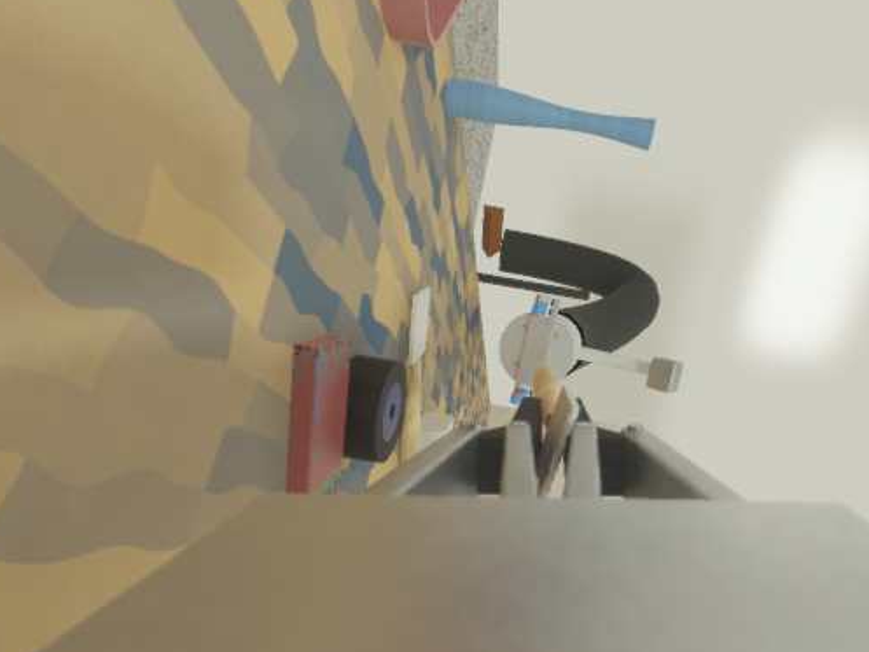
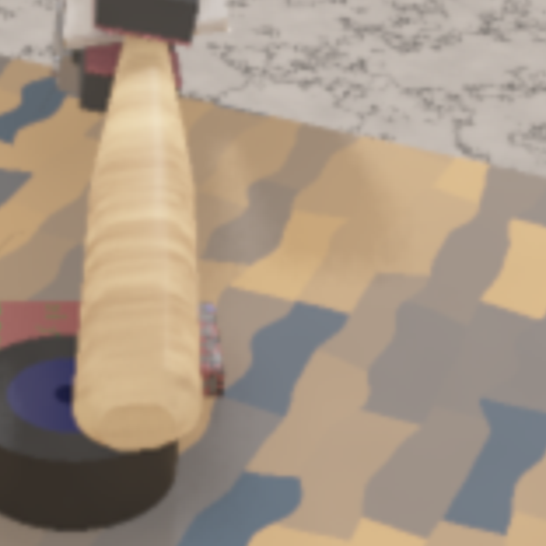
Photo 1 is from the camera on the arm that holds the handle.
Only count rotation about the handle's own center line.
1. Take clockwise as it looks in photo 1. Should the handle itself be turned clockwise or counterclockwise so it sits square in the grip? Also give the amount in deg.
Counterclockwise, 19°
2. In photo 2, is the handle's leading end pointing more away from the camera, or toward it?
Toward
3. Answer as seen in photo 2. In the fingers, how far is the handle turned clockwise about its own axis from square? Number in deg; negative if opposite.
-19
